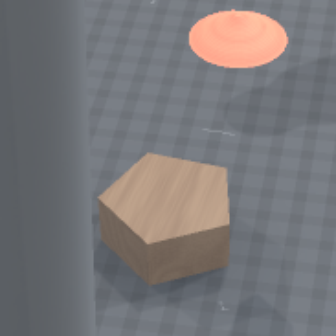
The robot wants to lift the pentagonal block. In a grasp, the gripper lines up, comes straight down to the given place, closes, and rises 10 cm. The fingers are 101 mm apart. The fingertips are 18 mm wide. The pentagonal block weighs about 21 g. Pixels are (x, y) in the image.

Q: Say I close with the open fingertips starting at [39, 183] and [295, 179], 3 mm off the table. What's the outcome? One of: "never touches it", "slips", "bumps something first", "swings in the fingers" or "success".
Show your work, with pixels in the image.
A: Way in: clear.
The fingers overlap it by 18 mm from their tips.
They meet a corner or a slope.
That's too steep for friction to hold.
Answer: slips
